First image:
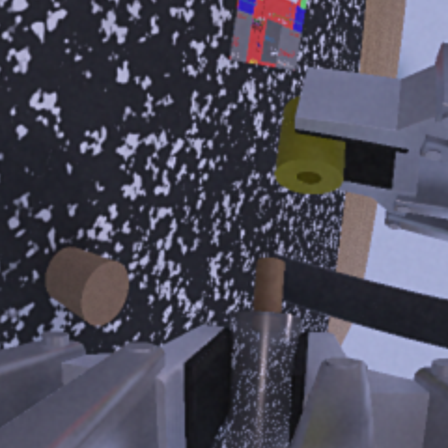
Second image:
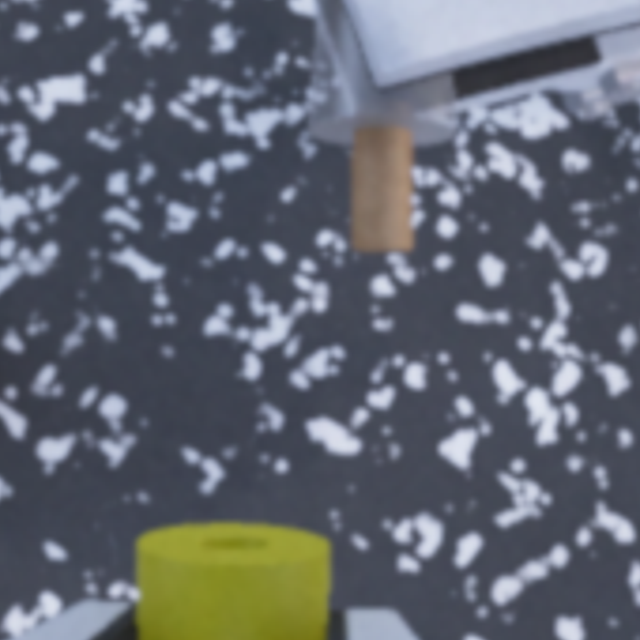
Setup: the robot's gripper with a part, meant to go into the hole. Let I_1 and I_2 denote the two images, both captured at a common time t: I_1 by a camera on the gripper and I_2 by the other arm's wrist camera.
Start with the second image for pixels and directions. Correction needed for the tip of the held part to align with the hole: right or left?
left
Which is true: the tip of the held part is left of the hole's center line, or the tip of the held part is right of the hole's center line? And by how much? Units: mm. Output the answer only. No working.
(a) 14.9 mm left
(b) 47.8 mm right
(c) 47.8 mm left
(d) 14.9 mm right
d
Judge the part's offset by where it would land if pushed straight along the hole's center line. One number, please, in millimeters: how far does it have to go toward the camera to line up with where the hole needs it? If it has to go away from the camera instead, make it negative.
+6.5 mm
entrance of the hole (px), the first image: (308, 178)
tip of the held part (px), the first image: (270, 261)
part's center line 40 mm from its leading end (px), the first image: (258, 437)
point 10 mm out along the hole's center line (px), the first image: (305, 208)
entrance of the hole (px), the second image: (233, 542)
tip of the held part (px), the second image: (381, 250)
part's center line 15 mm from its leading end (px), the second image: (382, 117)
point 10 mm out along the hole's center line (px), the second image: (235, 447)
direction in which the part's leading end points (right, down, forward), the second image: [-0.01, 0.99, 0.15]
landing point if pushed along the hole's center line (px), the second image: (371, 534)
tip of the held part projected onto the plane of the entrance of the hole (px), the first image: (285, 148)
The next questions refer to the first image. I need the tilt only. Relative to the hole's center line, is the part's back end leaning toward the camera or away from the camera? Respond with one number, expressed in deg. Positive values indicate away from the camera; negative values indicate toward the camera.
1.2
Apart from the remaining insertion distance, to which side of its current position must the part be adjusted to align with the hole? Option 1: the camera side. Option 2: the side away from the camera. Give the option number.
2
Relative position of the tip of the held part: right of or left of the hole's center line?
left
